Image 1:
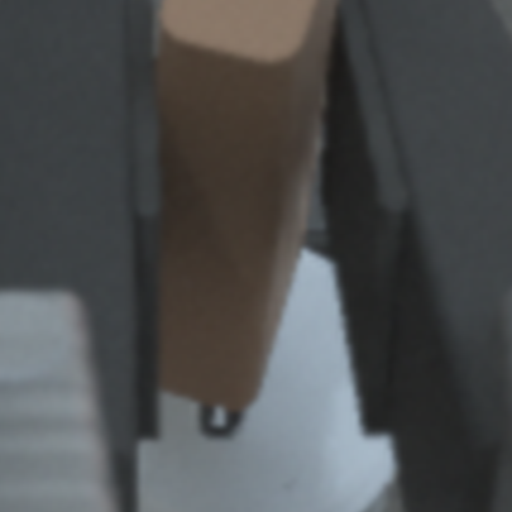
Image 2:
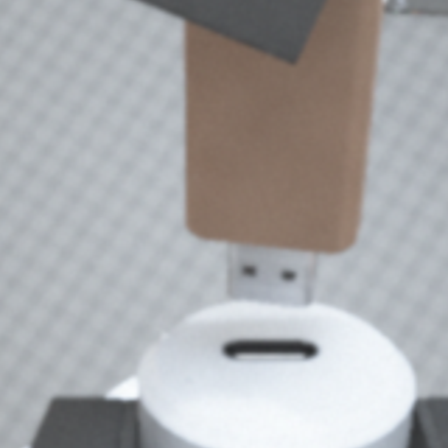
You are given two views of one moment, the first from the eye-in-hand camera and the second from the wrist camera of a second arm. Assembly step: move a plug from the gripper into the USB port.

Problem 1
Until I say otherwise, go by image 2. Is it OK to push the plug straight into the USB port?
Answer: Not yet. Twist the plug 14° counterclockwise, as seen from its tail end. Then slide it straight in.

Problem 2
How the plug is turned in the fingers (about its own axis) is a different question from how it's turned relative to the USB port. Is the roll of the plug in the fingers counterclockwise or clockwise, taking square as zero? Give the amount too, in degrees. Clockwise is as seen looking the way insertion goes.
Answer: 19° clockwise

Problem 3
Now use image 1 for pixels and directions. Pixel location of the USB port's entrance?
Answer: [220, 380]

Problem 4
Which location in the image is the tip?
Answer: [225, 352]

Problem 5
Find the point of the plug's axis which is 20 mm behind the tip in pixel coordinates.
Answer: [236, 219]

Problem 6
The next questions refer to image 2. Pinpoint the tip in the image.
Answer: [270, 299]

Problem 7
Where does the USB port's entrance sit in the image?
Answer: [270, 350]

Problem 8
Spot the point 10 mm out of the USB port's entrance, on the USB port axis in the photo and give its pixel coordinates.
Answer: [274, 256]

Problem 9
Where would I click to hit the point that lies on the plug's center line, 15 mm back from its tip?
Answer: [277, 142]

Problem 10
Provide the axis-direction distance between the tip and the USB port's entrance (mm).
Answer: 5.7

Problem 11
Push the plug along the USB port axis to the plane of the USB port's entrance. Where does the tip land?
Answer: [267, 351]

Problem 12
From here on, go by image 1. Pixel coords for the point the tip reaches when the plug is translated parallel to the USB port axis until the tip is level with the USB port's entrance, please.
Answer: [222, 384]

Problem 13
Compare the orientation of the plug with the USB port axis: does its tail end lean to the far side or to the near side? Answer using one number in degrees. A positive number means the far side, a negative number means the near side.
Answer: 0
